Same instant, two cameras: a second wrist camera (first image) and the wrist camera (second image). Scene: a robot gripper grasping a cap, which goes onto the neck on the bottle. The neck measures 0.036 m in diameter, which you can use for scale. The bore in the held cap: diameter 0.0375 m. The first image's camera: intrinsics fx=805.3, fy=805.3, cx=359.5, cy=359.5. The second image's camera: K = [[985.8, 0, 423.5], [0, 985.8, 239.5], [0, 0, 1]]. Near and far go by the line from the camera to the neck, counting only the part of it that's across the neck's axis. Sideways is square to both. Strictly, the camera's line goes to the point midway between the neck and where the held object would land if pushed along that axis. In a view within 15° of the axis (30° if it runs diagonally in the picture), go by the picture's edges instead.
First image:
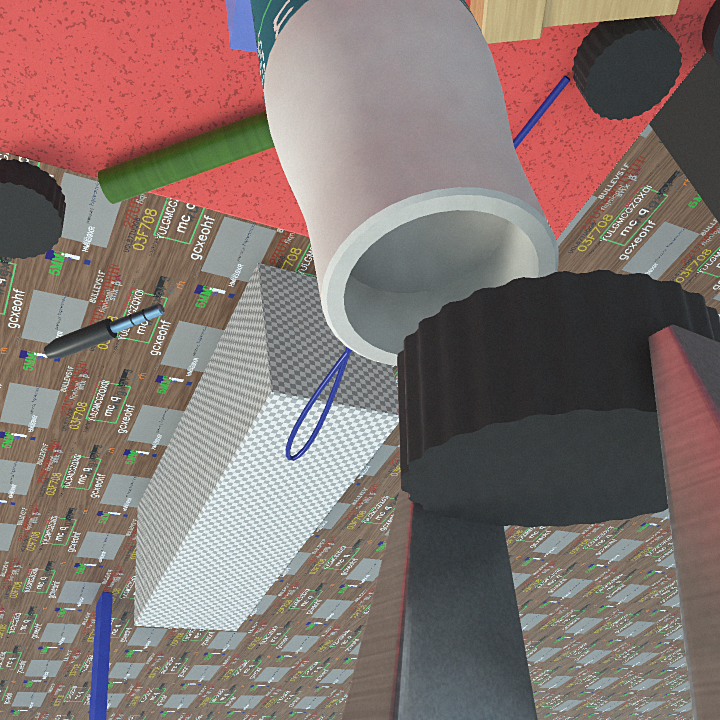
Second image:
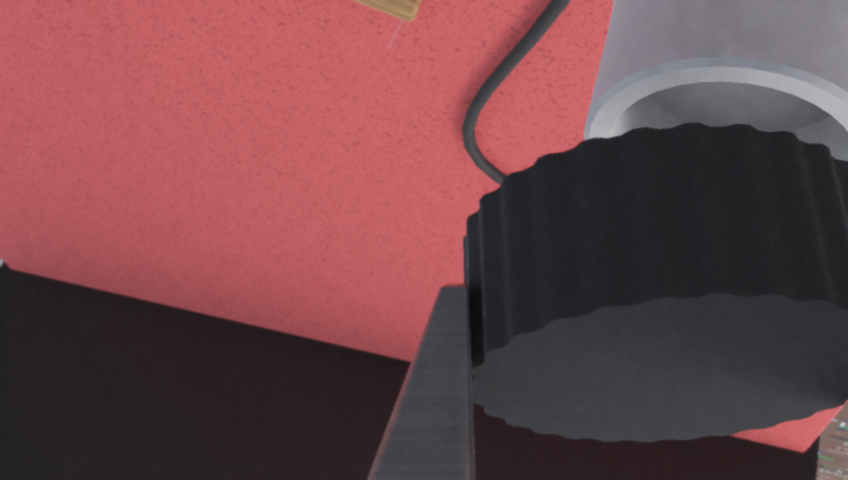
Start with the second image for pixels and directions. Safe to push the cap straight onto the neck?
Not yet. Swing the cap's back end 16° left and 3° toward the camera, pivoting on its leading end. Move the cap 6.4 mm right and 9.4 mm away from the camera. Then guide it straight on.
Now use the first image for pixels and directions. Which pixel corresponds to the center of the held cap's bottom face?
[553, 358]
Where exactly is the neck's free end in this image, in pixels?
[441, 290]
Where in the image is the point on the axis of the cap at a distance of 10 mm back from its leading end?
[562, 427]
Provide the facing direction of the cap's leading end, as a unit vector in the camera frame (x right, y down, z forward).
[0.00, -0.88, 0.47]
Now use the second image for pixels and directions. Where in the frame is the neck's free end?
[728, 159]
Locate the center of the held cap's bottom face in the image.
[656, 233]
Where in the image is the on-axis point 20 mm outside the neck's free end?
[705, 302]
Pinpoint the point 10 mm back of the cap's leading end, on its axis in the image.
[668, 318]
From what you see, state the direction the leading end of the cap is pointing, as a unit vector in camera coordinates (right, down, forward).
[0.00, -0.88, 0.47]
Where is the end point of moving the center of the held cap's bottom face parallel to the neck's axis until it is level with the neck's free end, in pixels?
[681, 105]
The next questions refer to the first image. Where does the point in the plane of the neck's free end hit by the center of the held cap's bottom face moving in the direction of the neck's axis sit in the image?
[516, 270]
